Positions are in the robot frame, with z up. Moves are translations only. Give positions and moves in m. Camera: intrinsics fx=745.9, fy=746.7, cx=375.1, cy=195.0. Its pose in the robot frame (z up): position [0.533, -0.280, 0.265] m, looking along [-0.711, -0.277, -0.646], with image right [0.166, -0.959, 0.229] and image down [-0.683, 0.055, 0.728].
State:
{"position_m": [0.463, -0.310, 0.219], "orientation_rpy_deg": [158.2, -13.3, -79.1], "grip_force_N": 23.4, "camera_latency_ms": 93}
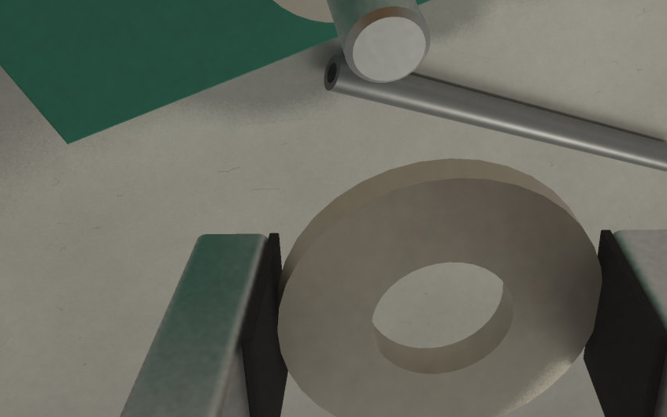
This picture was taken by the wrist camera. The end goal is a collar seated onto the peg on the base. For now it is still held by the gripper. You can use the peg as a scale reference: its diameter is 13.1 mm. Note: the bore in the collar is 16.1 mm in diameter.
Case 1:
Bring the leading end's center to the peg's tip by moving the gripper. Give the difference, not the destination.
[0.005, -0.004, -0.040]
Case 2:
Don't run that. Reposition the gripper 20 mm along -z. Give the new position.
[0.463, -0.310, 0.199]
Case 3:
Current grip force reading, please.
23.4 N
